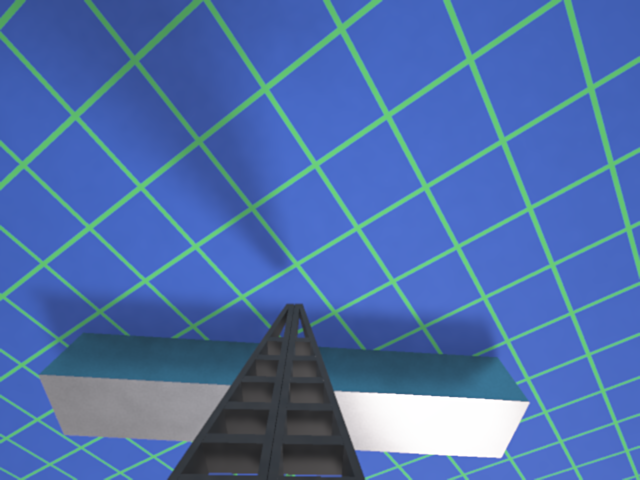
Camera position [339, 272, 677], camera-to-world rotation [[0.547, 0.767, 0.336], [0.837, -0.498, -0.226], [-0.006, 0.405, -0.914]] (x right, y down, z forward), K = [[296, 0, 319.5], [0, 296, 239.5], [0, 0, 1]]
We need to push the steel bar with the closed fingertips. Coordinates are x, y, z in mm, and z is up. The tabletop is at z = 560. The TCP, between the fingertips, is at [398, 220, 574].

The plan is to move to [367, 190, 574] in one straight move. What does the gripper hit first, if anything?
Nothing

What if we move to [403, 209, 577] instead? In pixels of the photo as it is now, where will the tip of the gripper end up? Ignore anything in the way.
[281, 332]

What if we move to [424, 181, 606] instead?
[243, 449]
